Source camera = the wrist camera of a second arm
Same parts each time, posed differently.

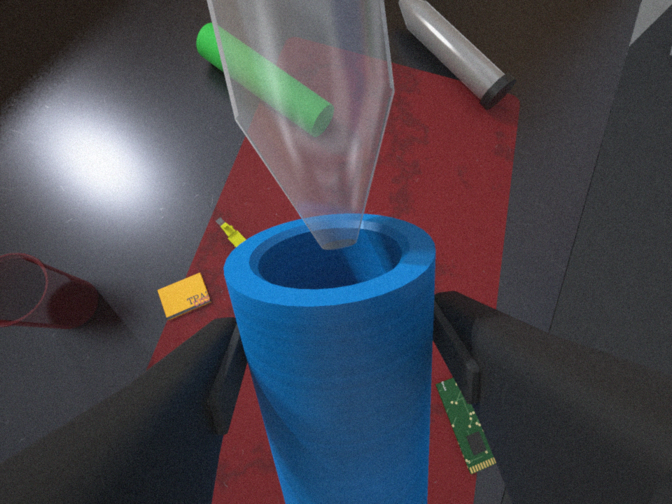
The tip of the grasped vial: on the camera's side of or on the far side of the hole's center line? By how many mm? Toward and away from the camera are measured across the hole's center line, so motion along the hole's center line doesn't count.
0.7 mm to the camera's side

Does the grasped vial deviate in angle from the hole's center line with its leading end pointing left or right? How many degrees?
4.0° right
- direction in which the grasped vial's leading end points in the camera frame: [0.17, 0.95, 0.26]

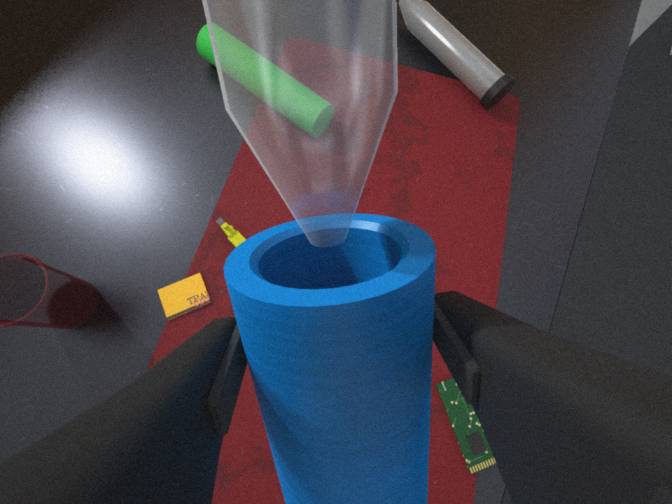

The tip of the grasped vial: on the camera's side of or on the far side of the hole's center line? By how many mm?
0.0 mm

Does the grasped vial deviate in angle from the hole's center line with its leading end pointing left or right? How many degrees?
0.0°
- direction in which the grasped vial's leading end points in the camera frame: [0.09, 0.90, 0.42]

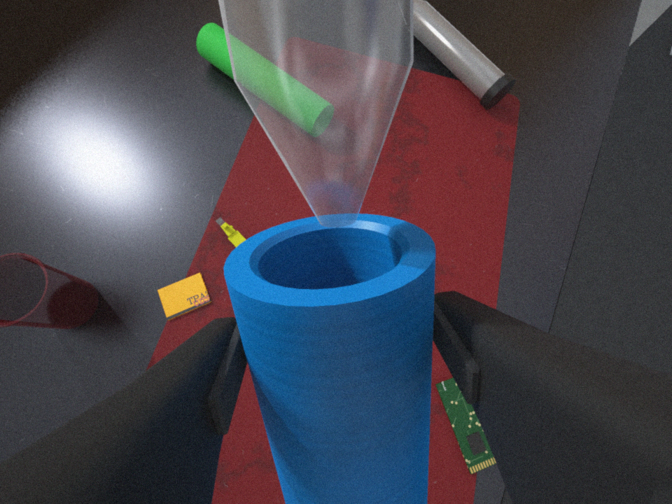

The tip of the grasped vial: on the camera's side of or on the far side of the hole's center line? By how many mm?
0.4 mm to the camera's side

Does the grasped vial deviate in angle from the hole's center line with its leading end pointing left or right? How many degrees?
0.0°
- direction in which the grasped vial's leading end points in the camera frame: [0.09, 0.90, 0.42]

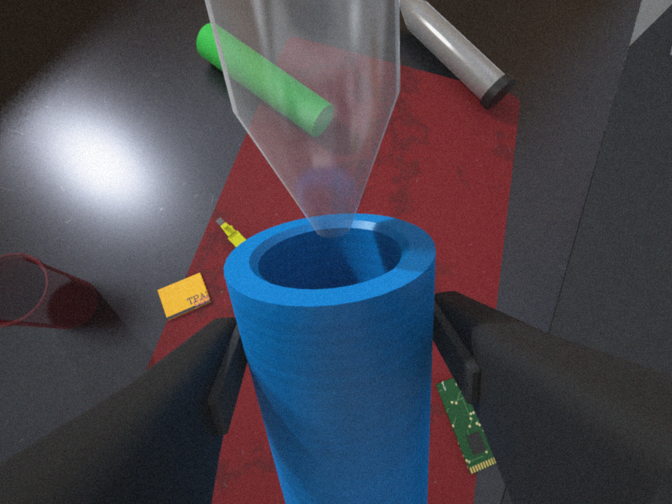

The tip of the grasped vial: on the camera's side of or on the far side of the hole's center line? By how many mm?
4.2 mm to the far side

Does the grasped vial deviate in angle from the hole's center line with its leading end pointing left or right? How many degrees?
1.4° right
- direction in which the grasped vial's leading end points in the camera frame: [0.11, 0.85, 0.52]

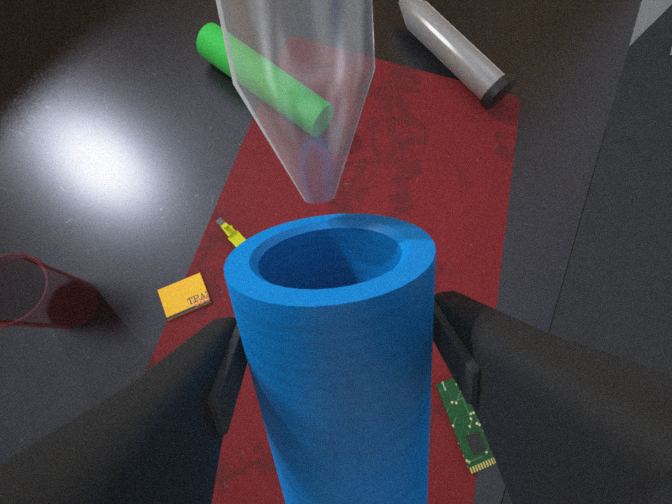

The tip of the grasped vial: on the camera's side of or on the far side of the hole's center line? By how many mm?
14.2 mm to the far side

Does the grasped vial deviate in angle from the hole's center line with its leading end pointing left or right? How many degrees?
0.2° right
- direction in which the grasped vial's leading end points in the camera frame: [0.10, 0.90, 0.43]
